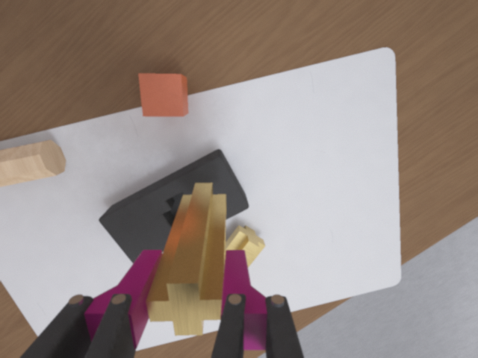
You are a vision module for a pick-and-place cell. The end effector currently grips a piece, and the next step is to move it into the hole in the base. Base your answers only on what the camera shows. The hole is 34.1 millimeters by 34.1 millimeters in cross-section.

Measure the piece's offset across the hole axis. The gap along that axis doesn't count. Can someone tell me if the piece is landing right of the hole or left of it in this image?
It's landing right of it.
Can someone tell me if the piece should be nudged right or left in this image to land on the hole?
It should be nudged left.
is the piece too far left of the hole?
no
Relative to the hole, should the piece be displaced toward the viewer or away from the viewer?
Away from the viewer
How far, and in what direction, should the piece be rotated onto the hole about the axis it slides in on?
27 degrees counterclockwise
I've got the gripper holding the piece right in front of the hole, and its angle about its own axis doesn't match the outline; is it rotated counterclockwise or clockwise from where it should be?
It's rotated 27° clockwise from where it should be.
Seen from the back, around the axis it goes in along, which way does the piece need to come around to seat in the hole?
Counterclockwise
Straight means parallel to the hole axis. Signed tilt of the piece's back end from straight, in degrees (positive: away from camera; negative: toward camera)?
+7°
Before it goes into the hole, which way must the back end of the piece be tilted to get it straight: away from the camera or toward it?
The back end must be tilted 7° toward the camera.
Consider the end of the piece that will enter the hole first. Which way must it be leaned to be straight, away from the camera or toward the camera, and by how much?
Away from the camera, 7°
